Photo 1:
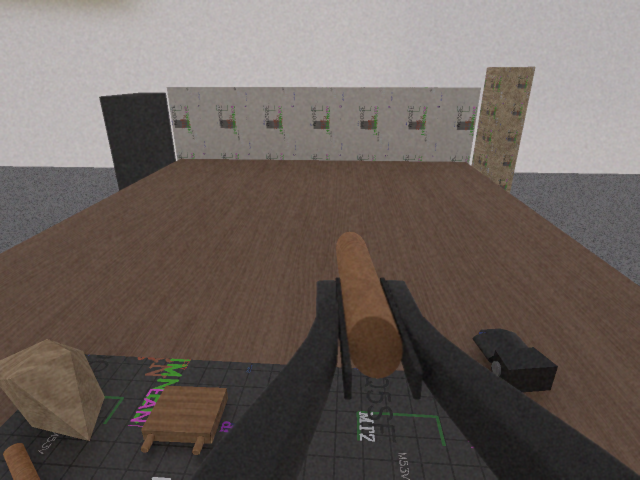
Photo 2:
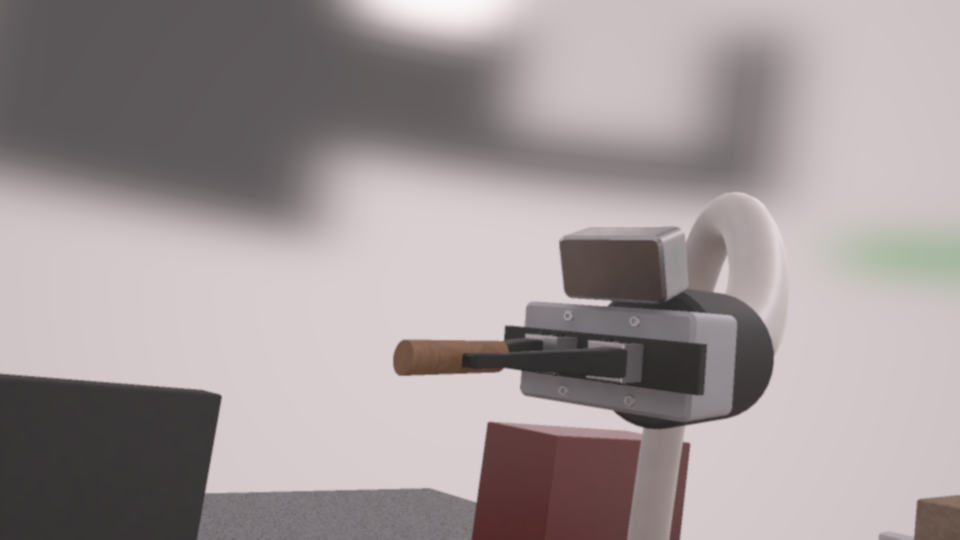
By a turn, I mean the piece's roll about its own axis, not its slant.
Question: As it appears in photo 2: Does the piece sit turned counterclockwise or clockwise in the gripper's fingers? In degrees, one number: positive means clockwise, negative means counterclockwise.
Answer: 15
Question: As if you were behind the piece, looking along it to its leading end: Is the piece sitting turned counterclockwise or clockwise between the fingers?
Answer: counterclockwise
